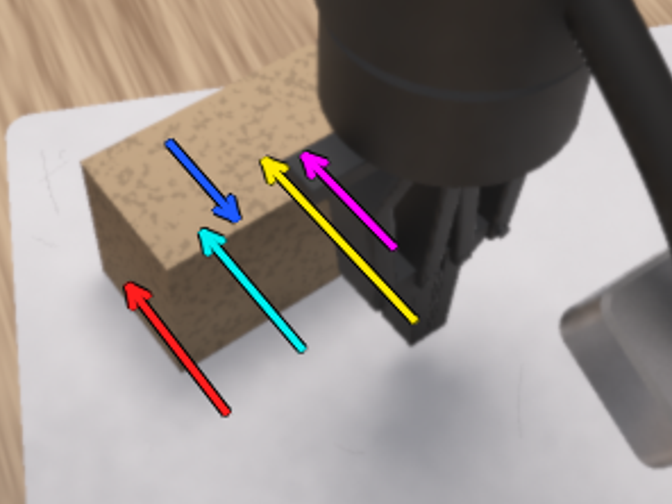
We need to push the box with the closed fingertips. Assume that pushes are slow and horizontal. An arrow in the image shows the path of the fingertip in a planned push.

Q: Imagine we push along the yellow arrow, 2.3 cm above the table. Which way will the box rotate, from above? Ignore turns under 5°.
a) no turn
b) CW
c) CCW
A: c
